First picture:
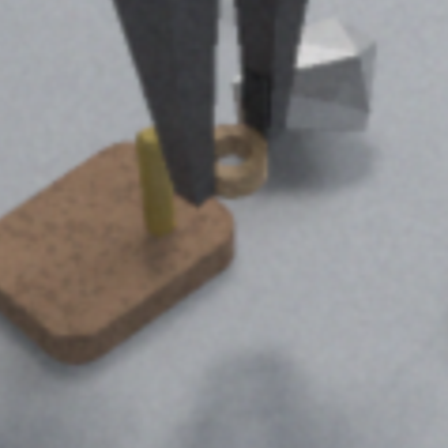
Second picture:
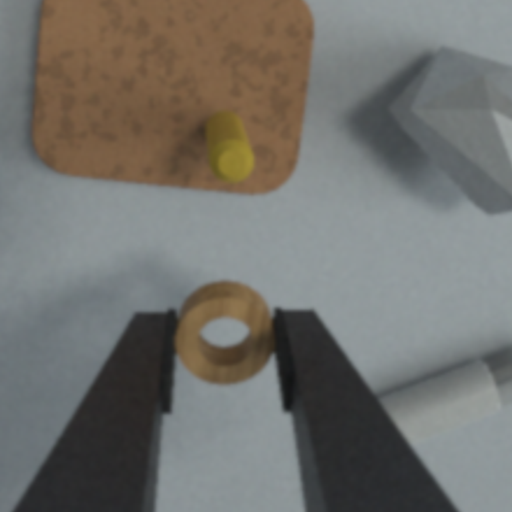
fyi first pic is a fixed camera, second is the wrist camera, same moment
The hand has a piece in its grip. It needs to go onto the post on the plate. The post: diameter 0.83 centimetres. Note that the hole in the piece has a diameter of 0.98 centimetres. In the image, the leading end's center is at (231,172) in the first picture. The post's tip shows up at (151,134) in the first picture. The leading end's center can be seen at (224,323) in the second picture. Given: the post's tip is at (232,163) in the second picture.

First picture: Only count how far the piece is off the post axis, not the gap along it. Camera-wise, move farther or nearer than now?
Farther
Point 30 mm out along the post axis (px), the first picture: (142,46)
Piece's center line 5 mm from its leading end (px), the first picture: (231,158)
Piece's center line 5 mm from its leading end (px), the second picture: (225,335)
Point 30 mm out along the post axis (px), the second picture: (242,208)
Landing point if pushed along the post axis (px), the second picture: (223,308)
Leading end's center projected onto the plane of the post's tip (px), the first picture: (233,191)
